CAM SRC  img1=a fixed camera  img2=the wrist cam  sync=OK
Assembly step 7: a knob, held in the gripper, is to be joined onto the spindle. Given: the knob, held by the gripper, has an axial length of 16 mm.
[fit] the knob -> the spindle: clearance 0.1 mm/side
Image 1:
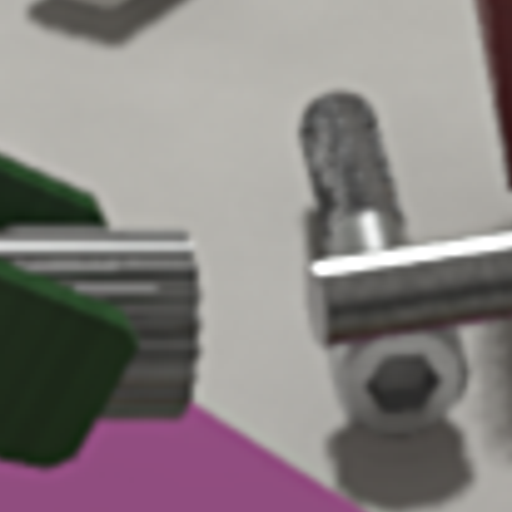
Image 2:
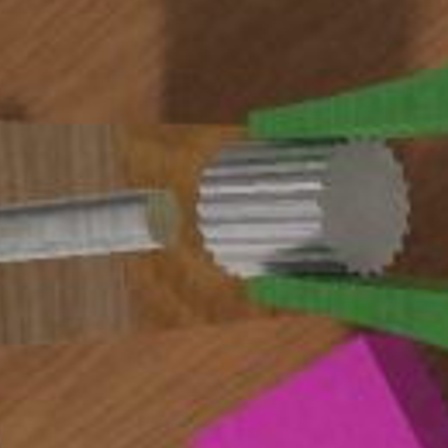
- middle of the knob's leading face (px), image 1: [181, 324]
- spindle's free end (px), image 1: [315, 304]
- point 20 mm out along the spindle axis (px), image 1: [51, 343]
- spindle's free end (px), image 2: [164, 217]
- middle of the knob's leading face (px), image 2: [243, 209]
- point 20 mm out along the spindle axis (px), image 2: [324, 201]
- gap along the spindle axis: 10.2 mm
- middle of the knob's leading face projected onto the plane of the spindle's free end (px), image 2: [164, 217]
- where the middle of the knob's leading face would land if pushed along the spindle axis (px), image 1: [315, 304]

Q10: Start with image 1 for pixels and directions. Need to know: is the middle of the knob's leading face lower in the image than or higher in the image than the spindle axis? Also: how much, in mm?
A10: 0.0 mm

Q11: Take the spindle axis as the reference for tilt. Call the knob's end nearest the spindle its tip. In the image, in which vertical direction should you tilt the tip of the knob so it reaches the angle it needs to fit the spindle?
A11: Up

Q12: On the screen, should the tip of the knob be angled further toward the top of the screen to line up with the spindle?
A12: Yes

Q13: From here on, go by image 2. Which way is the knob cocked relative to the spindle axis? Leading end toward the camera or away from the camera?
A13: away
